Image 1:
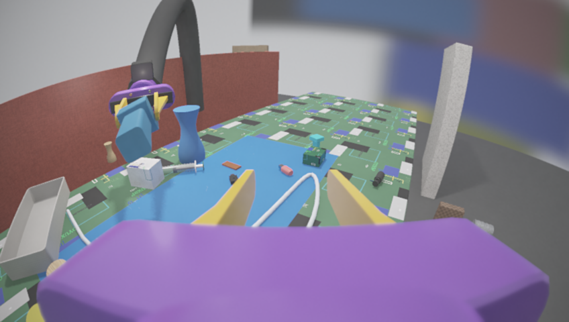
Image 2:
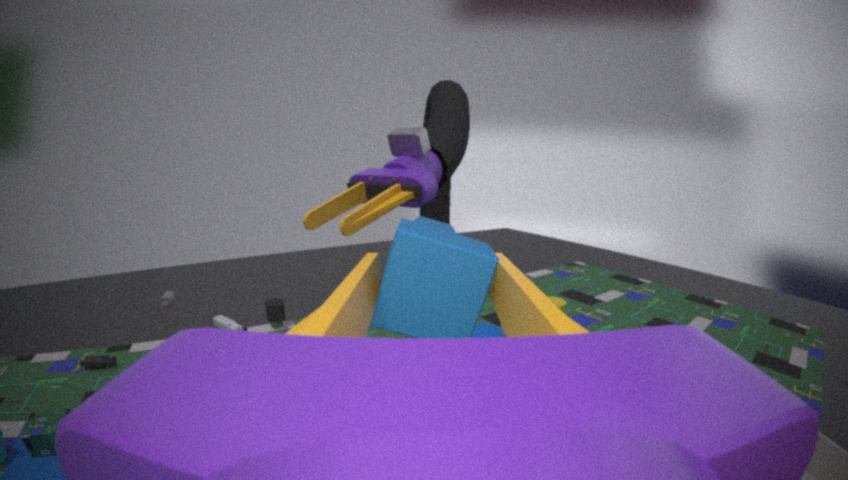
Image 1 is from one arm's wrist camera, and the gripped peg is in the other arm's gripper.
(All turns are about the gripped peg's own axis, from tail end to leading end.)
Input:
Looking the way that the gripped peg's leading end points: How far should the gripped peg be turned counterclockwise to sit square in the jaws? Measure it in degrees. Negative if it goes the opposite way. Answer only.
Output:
17
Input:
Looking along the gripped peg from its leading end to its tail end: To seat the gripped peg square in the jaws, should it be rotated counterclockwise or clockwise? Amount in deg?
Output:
clockwise, 17°
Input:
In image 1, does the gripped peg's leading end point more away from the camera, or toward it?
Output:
toward
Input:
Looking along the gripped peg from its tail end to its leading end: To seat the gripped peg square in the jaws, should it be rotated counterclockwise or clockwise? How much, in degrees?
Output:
counterclockwise, 17°
